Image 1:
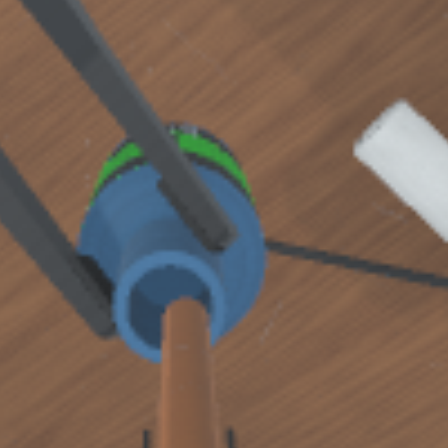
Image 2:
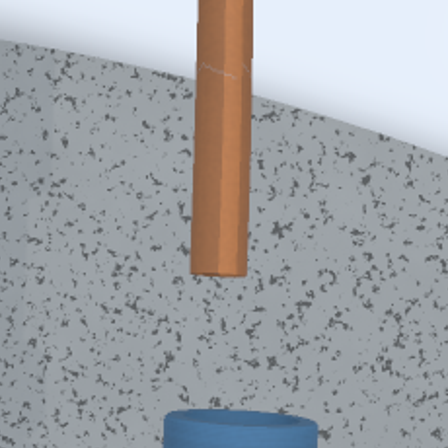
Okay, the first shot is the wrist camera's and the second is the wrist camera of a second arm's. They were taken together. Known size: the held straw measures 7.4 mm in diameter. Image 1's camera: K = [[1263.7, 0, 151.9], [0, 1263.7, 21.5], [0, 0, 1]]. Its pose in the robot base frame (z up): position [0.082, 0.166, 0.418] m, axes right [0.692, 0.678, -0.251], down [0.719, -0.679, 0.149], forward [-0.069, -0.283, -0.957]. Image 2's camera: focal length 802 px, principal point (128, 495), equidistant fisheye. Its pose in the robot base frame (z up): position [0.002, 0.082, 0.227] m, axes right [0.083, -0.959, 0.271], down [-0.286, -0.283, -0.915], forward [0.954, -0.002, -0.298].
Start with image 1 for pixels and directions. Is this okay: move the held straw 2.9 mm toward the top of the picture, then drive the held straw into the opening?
Not yet. That move goes the wrong way. Shift the held straw 2.9 mm toward the bottom of the picture. Then guide it straight in.
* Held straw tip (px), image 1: (185, 320)
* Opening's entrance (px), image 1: (170, 308)
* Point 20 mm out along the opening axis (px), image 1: (169, 341)
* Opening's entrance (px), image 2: (241, 417)
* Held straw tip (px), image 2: (218, 275)
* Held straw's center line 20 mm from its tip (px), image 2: (222, 126)
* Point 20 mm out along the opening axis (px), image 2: (248, 264)
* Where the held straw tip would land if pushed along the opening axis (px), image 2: (211, 416)
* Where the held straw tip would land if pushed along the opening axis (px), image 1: (185, 292)
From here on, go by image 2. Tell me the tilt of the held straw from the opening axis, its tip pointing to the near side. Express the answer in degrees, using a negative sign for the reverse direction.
0
